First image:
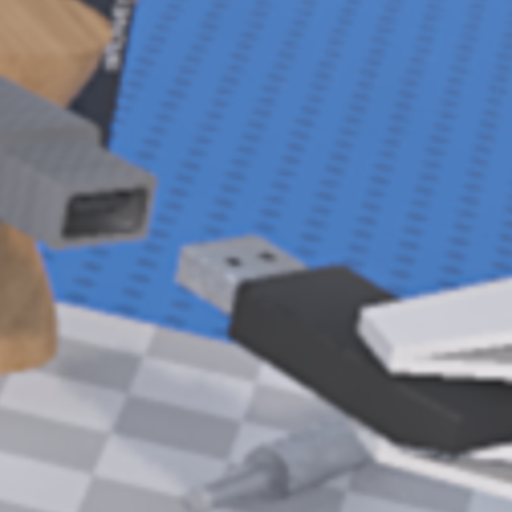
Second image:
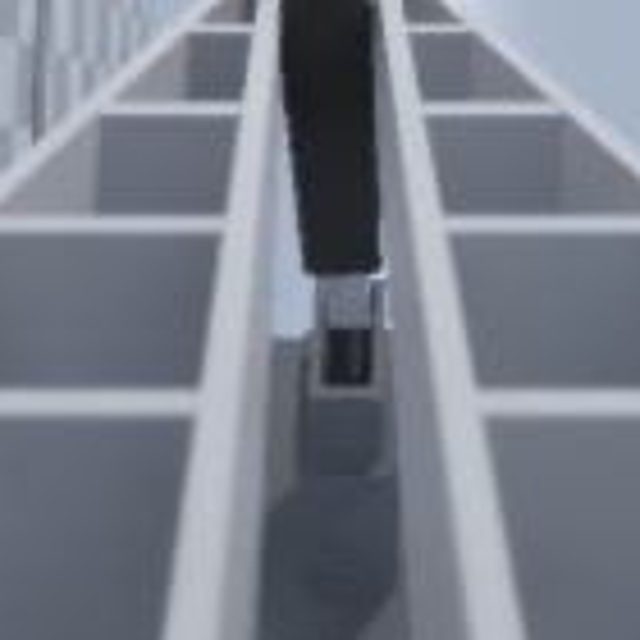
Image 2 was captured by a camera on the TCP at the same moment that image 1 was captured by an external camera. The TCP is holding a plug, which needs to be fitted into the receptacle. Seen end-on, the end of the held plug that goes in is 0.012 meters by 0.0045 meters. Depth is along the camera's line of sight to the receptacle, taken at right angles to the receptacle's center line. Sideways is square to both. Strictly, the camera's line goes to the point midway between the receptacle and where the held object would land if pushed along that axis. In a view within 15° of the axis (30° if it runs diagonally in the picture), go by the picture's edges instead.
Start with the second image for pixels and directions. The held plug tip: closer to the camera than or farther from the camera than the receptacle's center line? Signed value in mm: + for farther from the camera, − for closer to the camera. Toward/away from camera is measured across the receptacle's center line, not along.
-3.6

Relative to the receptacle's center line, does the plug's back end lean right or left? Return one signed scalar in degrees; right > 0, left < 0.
-2
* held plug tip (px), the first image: (215, 257)
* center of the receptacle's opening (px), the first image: (104, 212)
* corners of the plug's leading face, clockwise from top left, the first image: (180, 245), (255, 233), (249, 268), (174, 280)
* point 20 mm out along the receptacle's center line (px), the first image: (217, 274)
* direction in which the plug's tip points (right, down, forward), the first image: [-0.53, -0.30, 0.79]
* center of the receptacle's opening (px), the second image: (348, 335)
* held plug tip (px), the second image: (348, 279)
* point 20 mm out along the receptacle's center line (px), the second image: (347, 225)
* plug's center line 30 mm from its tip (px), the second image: (331, 78)
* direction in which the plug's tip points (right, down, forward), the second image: [0.06, 0.72, 0.69]
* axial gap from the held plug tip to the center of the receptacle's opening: 15.7 mm
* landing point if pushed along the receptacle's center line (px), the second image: (349, 364)
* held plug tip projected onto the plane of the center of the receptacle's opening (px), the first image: (127, 208)

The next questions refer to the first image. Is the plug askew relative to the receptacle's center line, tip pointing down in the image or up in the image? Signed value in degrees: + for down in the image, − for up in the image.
-2

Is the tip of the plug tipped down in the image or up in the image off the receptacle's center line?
up
